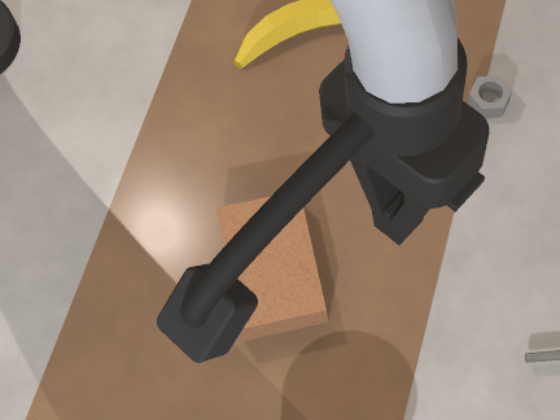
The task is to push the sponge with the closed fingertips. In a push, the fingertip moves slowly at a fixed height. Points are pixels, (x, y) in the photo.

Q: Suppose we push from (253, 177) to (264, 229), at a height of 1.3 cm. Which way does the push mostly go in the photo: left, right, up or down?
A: down

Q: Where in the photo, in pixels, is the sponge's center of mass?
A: (272, 264)

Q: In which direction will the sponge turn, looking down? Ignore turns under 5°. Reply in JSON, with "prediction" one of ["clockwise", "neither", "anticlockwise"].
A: {"prediction": "neither"}
